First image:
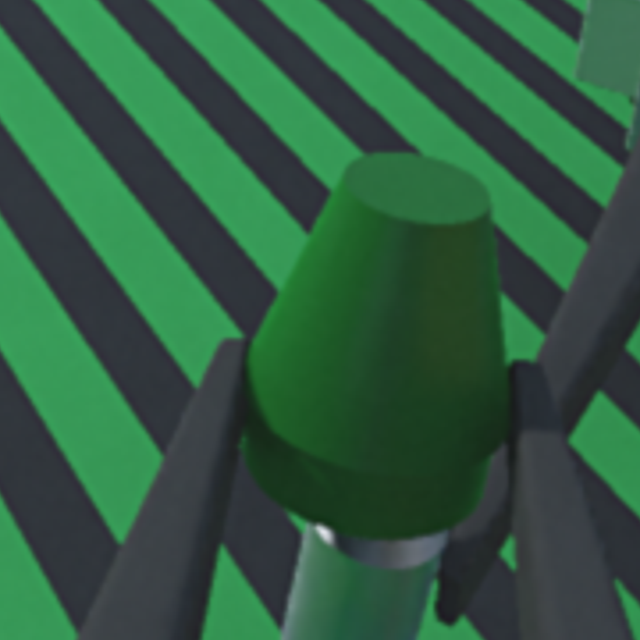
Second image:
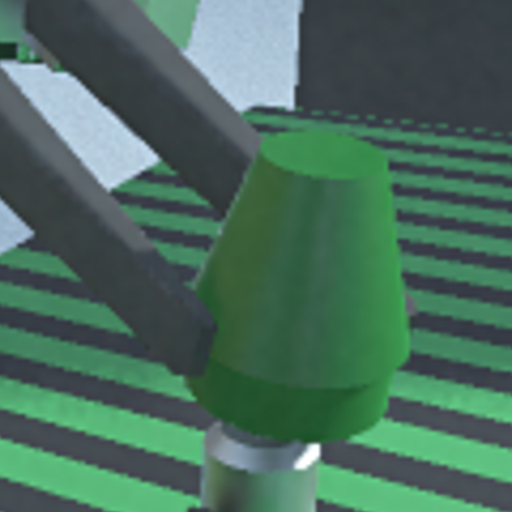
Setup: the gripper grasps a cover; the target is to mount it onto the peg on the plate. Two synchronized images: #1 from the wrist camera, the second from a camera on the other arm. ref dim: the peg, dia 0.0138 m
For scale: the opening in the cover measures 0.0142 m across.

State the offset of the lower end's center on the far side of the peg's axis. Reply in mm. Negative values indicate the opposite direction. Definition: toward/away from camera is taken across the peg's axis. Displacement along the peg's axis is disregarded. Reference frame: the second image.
1.9

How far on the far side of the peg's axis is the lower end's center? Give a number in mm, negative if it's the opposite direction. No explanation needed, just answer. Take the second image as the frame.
1.9

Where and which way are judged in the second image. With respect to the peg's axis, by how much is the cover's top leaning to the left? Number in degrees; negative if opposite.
-5

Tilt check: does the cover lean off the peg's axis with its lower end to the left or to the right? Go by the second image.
Left

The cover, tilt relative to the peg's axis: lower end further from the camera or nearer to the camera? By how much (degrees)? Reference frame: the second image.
Further, 5°

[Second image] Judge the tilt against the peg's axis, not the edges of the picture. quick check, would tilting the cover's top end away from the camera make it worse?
no
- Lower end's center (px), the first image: (363, 460)
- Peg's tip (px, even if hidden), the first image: (383, 500)
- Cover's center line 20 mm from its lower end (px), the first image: (397, 284)
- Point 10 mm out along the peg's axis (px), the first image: (402, 425)
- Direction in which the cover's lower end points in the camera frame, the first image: [-0.14, 0.91, 0.38]
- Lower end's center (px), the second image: (283, 386)
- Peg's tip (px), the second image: (261, 428)
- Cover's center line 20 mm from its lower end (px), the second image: (308, 237)
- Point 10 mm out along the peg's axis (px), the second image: (265, 353)
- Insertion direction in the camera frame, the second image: [0.04, 0.93, 0.36]
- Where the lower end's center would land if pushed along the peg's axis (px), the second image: (281, 422)
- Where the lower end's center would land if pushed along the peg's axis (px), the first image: (354, 497)

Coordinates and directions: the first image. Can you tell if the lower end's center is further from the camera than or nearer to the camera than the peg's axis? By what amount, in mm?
Nearer, 0.7 mm

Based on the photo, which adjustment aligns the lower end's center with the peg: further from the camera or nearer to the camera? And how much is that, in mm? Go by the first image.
Further, 0.7 mm
